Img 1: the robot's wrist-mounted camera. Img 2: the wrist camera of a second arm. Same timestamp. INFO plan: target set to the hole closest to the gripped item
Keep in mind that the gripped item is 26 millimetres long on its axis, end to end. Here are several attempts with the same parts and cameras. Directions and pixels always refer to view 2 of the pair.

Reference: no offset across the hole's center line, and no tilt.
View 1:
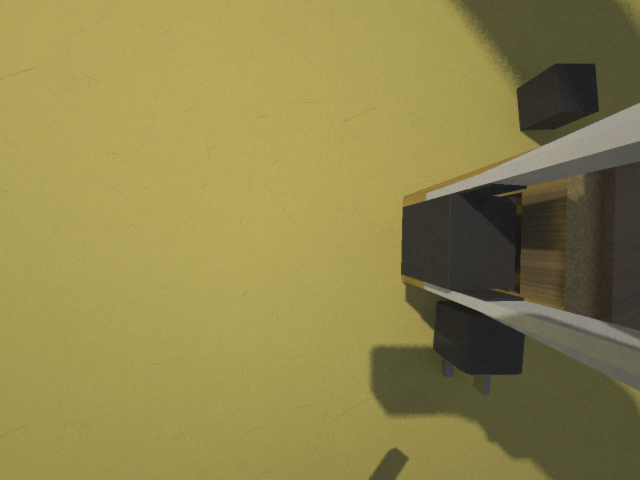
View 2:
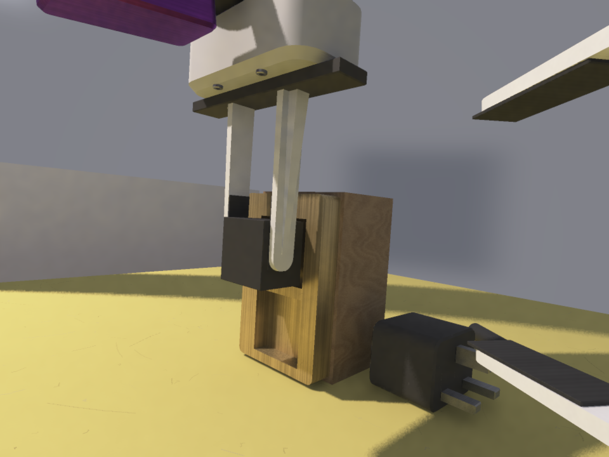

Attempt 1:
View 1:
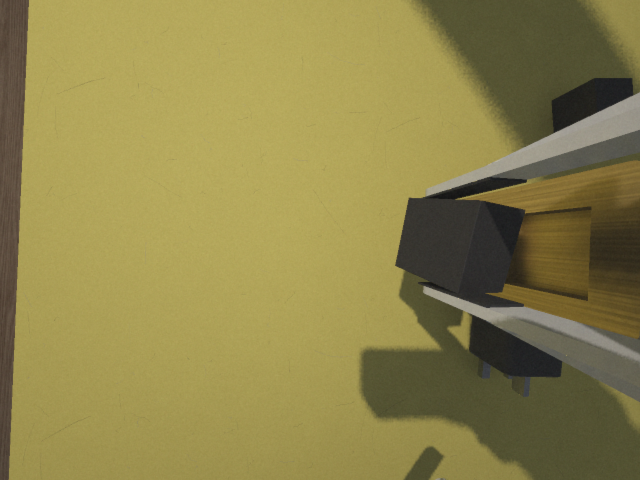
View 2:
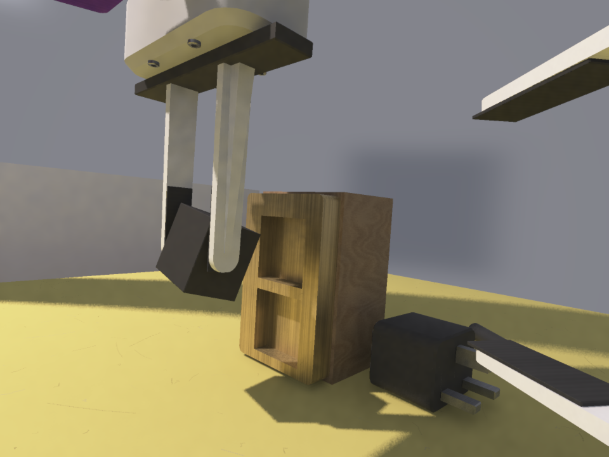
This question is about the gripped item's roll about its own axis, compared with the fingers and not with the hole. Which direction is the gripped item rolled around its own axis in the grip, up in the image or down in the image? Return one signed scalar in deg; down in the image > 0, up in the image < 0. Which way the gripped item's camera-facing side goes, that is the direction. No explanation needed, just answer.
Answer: 10.8

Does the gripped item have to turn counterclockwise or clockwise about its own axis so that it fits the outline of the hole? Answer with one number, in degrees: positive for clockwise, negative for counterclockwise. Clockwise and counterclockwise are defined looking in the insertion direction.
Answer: -10.3

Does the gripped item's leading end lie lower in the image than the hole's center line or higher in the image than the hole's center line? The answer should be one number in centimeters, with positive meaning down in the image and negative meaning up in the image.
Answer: 0.3

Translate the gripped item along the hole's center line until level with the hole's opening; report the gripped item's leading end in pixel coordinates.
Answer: (277, 254)

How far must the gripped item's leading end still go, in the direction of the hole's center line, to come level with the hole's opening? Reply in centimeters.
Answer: 3.1 cm

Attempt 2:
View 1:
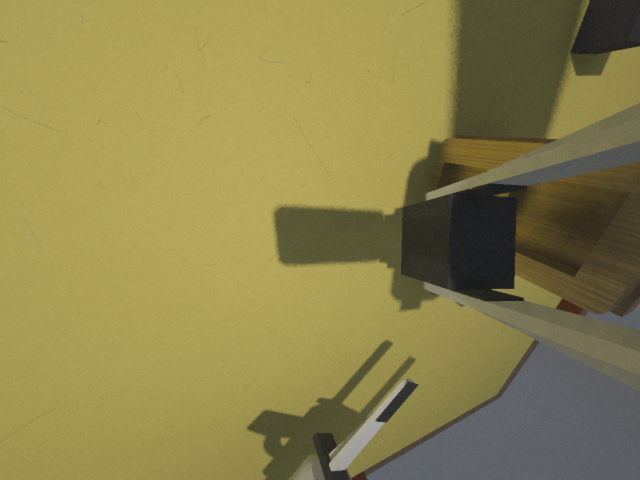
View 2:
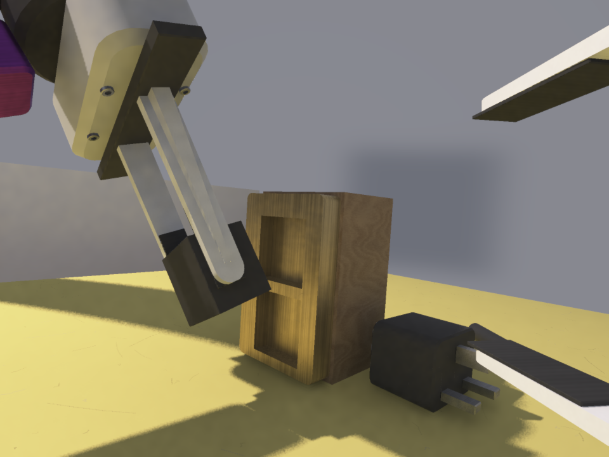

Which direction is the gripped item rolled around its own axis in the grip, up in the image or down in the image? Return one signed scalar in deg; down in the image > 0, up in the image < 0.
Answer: 0.0

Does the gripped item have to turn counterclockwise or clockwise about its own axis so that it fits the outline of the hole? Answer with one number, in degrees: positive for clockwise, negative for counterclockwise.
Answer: 25.5

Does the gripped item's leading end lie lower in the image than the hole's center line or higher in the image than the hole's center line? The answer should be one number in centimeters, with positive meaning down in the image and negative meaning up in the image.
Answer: 0.6

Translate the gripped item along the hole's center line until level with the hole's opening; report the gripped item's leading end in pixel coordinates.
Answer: (290, 261)

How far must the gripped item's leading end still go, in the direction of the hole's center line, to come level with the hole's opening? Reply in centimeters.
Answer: 3.3 cm

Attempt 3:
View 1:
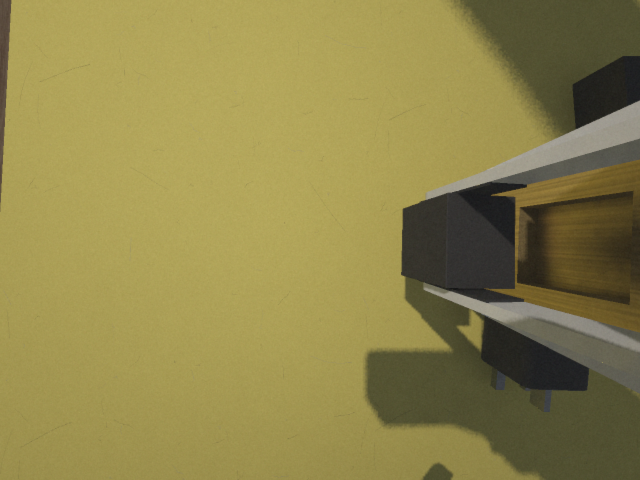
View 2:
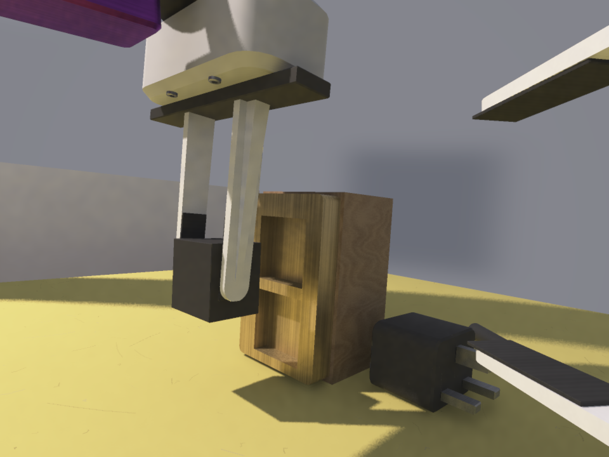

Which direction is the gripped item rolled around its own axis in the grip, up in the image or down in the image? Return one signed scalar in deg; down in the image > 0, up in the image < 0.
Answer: -2.0

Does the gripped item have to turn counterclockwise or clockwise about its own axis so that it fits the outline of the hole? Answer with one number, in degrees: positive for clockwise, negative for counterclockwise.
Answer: 1.6

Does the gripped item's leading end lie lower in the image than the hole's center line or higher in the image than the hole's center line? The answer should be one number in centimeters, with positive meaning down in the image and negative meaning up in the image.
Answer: 1.1

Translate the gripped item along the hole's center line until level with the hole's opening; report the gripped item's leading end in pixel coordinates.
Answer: (279, 269)

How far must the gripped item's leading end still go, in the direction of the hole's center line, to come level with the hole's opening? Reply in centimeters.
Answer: 2.7 cm
